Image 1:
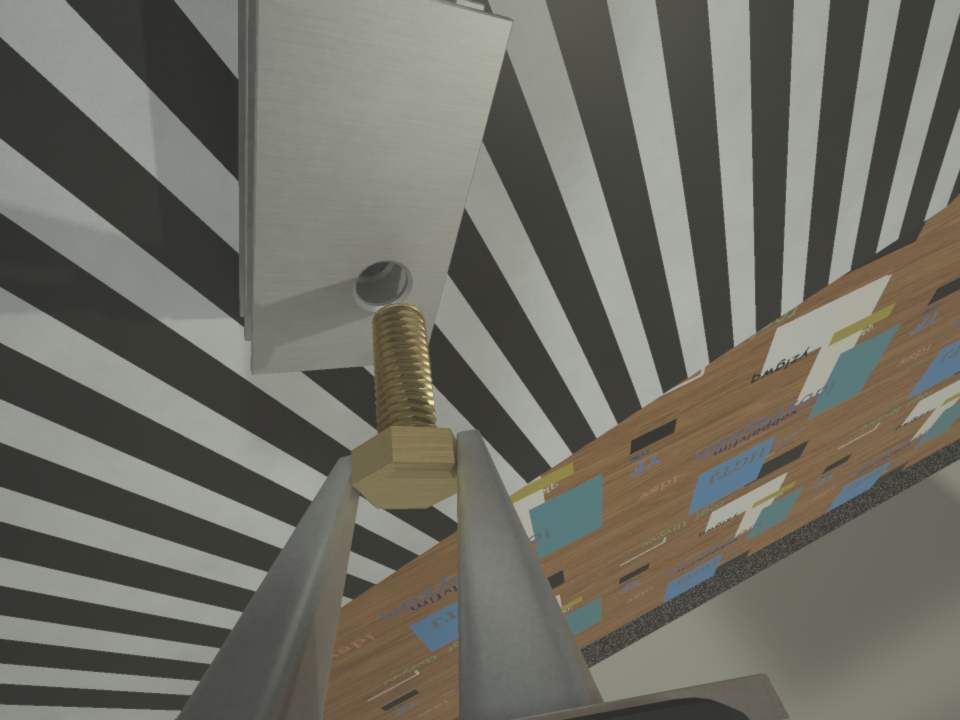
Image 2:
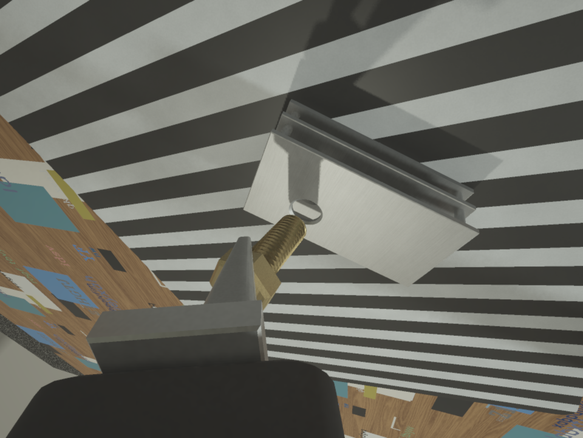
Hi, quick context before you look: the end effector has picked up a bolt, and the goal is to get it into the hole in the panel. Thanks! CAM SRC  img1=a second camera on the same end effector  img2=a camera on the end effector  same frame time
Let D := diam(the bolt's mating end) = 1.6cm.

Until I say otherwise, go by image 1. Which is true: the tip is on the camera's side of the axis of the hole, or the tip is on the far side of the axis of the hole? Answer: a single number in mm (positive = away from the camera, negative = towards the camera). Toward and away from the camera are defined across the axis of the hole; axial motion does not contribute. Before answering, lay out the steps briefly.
Image 1: tip at (398, 318), hole at (383, 287)
Image 2: tip at (293, 227), hole at (305, 212)
Let g be the gap along the axis, d the offset away from image 1's camera, and s the offset to the right in image 1
s ≈ -0.3 mm
In image 1 it looks 10.4 mm out along the axis: 0.62 g + 0.79 d = 10.4
In image 2 it looks -3.3 mm across the axis (right is positive): -0.91 d + 0.41 s = -3.3
Solving: g = 12.3 mm, d = 3.5 mm
=> 3.5
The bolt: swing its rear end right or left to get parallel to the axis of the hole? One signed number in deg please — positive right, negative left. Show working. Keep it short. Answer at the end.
Tip at (398, 318)
50 mm back along its center line: (410, 472)
If it were straight, that would be at (461, 443)
The difference has a component of 60.0 px left
At about 4.15 px/mm, that's 60.0 / 4.15 = 14.5 mm
Its rear end leans asin(14.5 / 50) = 17° that way, so its tip points right
=> 17
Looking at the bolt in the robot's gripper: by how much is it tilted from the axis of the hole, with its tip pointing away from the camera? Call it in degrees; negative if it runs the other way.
-5
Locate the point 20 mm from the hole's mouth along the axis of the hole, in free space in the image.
(403, 326)
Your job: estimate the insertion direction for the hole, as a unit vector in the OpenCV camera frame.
[-0.40, -0.65, 0.65]
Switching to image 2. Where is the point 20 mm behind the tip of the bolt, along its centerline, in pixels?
(276, 246)
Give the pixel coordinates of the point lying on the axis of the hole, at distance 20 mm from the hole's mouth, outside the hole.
(295, 238)
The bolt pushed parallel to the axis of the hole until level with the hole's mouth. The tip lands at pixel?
(299, 211)
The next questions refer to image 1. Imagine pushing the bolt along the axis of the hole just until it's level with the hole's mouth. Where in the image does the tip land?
(386, 295)
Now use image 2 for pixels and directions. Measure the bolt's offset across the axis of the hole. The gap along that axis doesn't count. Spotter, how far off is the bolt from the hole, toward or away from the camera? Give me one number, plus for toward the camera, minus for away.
-1.2 mm
